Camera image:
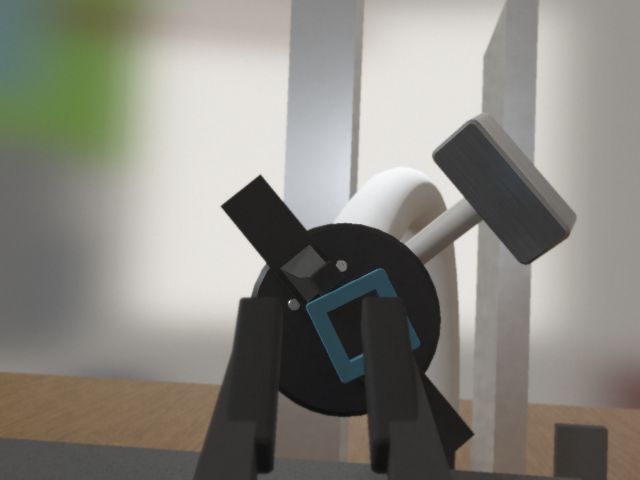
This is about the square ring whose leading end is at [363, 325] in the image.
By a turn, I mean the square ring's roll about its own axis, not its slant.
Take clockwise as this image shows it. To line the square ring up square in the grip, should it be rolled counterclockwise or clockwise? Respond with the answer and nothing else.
counterclockwise

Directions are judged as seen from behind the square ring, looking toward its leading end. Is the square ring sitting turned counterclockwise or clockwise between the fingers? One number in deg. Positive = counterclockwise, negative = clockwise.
13

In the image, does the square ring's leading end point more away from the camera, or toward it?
toward

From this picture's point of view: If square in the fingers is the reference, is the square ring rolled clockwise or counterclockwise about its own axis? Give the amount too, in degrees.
clockwise, 13°

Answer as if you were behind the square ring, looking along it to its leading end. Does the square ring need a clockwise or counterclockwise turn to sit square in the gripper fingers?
clockwise
